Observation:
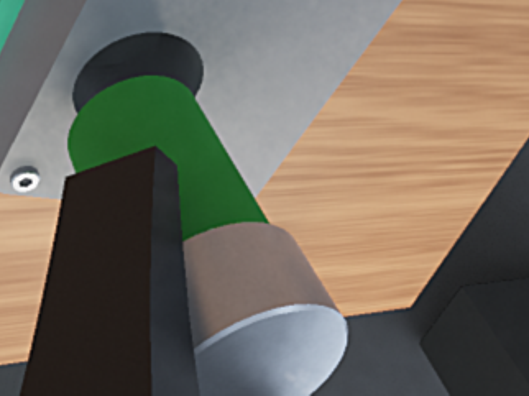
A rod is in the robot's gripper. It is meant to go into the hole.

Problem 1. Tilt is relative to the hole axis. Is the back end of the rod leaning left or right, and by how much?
Right, 4°
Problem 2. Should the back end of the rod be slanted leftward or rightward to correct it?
It should be slanted leftward.
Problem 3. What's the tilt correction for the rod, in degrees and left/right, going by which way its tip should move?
4° right
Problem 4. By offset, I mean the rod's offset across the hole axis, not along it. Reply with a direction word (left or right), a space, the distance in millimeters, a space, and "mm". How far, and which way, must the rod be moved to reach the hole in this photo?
right 3.9 mm
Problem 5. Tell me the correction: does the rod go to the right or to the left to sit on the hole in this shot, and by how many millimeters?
To the right, 3.9 millimeters
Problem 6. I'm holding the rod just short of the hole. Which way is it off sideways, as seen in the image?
Left.
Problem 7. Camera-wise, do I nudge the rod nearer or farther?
nearer
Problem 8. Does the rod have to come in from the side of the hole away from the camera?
Yes
